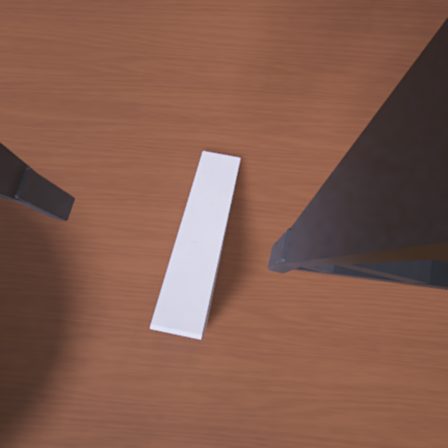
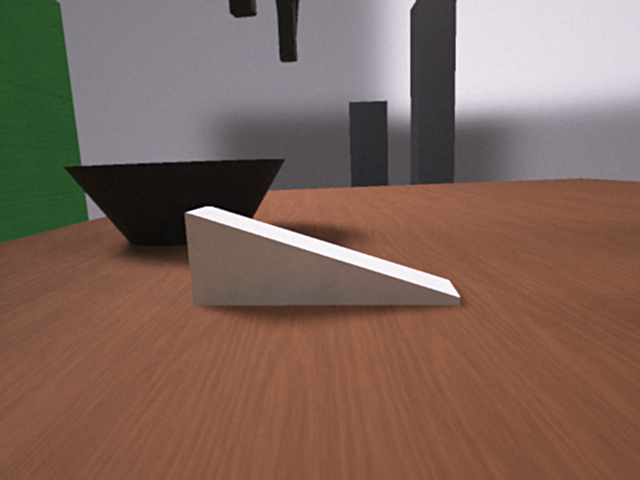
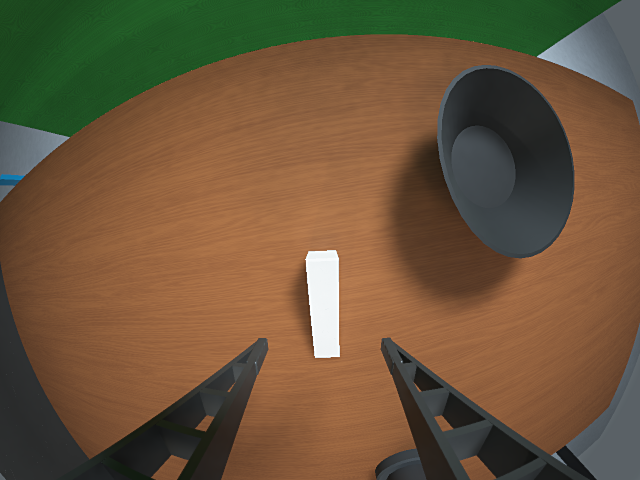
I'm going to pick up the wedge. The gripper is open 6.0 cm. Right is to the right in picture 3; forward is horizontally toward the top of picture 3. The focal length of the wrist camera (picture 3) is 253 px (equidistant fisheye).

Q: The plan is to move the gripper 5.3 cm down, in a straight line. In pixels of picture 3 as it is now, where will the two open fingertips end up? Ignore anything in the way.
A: [283, 308] and [365, 308]

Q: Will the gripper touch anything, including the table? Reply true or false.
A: false
